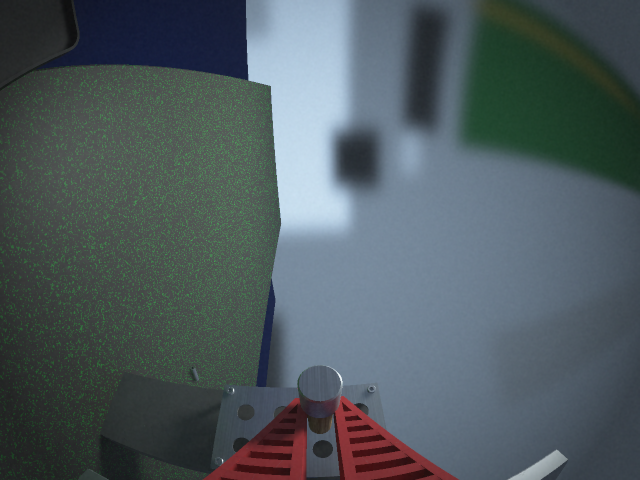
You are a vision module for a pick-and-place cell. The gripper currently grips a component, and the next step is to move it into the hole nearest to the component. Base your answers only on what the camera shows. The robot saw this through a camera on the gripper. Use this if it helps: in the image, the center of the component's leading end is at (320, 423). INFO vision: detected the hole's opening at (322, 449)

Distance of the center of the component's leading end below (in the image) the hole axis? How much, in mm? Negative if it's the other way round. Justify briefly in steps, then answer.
Tip at (320, 423), hole at (322, 449)
Gap along the axis ≈ 60.0 mm
Pushed straight in, it lands at (321, 450)
Its miss has a component of 1.2 px toward the bottom of the picture
Scale that way ≈ 1.43 px/mm
Offset = 1.2 / 1.43 = 0.8 mm
Final answer: 0.8
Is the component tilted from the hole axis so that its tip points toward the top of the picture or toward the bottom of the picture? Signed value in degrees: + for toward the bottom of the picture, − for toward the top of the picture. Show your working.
Tip at (320, 423)
30 mm back along its center line: (319, 397)
If it were straight, that would be at (318, 397)
The difference has a component of 0.1 px toward the top of the picture
At about 2.67 px/mm, that's 0.1 / 2.67 = 0.0 mm
Its back end leans asin(0.0 / 30) = 0° that way
Final answer: 0
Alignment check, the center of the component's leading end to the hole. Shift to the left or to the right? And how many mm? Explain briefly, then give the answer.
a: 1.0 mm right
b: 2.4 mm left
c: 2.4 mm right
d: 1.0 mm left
Tip at (320, 423), hole at (322, 449)
Gap along the axis ≈ 60.0 mm
Pushed straight in, it lands at (321, 450)
Its miss has a component of 1.6 px to the left
Scale that way ≈ 1.63 px/mm
Offset = 1.6 / 1.63 = 1.0 mm
Final answer: a
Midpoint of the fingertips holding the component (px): (319, 405)
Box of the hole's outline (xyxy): [312, 440, 333, 457]
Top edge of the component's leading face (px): (320, 414)
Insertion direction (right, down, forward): [0.02, 0.85, 0.52]
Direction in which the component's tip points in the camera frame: [0.01, 0.85, 0.52]
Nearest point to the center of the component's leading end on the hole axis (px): (322, 422)
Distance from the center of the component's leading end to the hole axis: 1.3 mm
